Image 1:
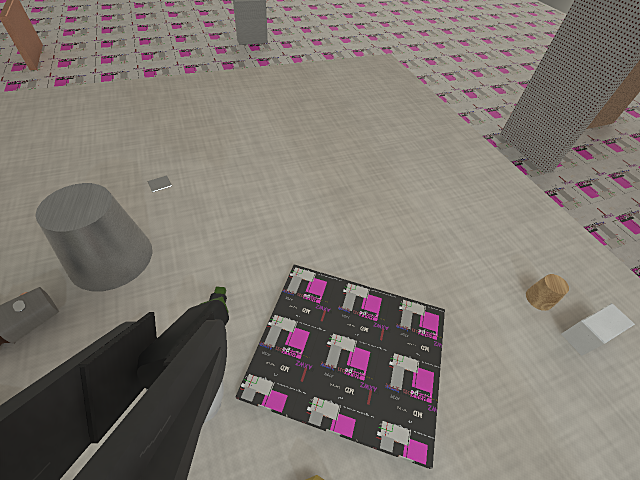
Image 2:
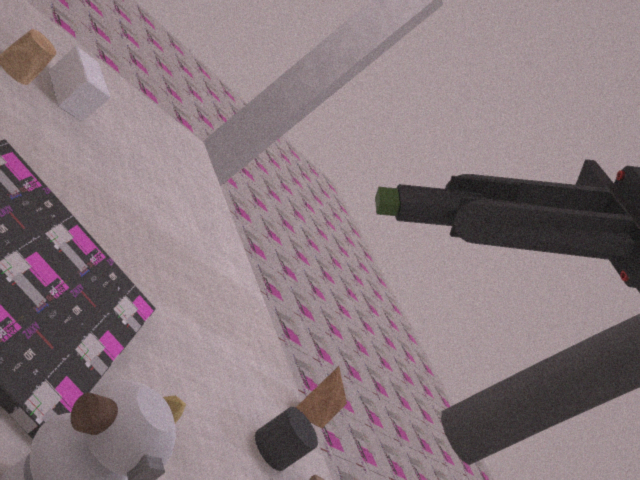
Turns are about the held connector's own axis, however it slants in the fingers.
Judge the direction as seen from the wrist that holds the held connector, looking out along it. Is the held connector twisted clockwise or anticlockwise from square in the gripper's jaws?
Anticlockwise
